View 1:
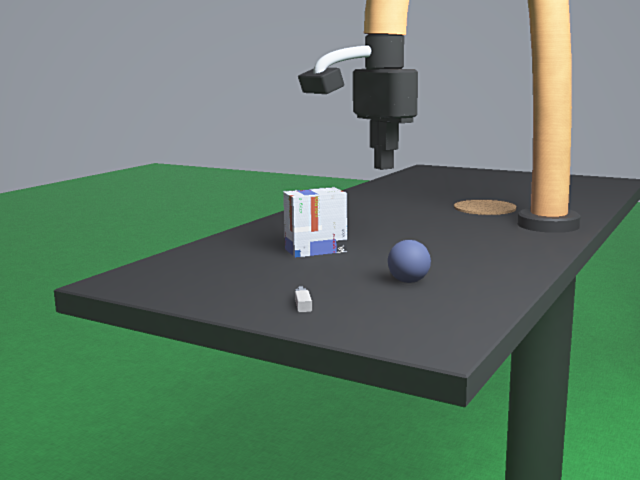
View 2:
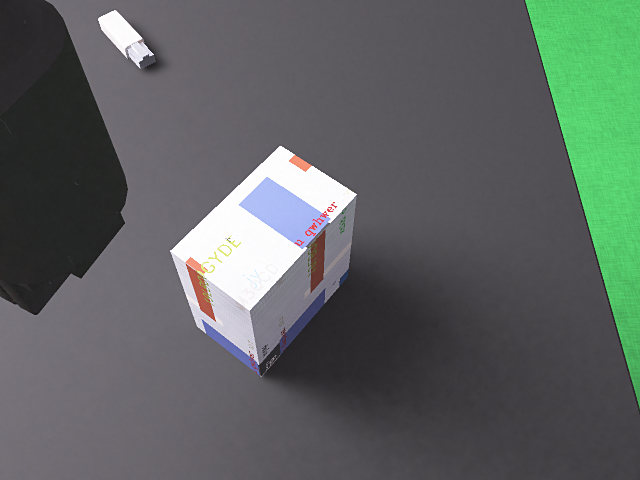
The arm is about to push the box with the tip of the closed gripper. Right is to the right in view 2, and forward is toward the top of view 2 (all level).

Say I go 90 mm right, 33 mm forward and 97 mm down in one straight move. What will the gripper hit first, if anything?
The box
